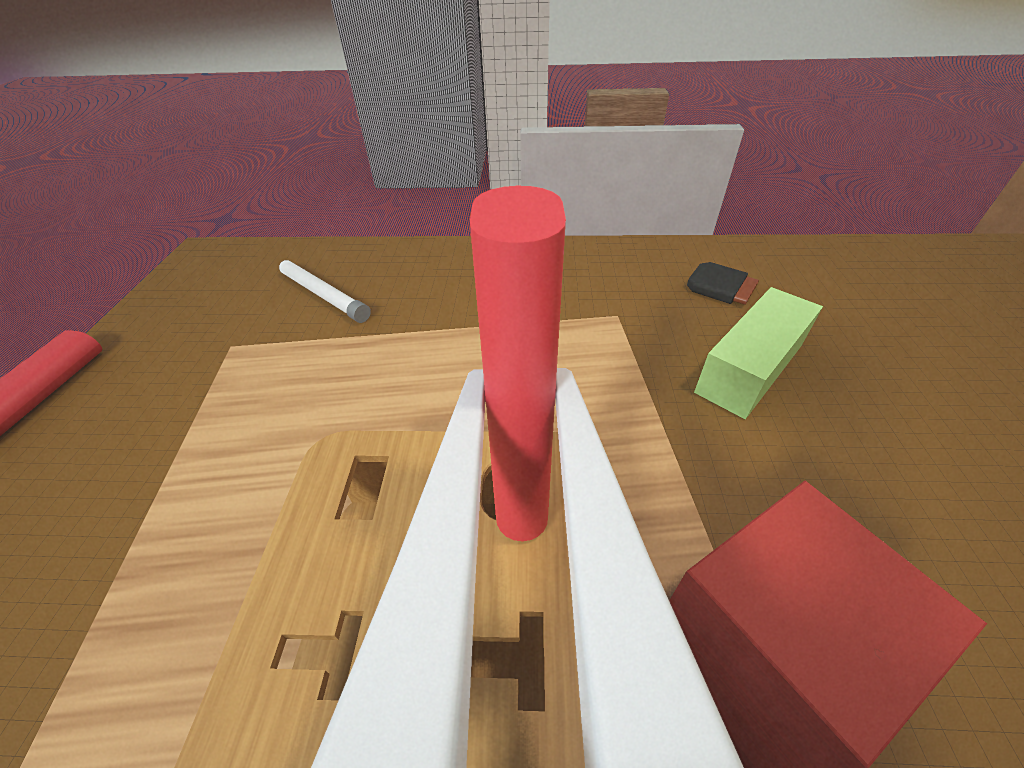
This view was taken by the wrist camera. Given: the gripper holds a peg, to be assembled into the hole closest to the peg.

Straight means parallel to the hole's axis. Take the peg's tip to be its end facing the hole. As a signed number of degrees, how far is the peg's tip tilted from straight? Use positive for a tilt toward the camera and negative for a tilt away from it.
+2°
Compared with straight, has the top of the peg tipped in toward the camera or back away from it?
It has tipped 2 degrees back away from the camera.
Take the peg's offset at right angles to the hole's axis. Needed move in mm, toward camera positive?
-9.4 mm
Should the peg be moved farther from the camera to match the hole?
Yes
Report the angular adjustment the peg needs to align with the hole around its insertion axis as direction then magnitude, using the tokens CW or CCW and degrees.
CW 2
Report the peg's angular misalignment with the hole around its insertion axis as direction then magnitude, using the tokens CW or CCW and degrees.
CCW 2
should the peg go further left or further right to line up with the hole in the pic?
further left
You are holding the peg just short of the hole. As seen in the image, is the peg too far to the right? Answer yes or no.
Yes
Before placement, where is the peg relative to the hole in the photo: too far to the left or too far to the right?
It's too far to the right.
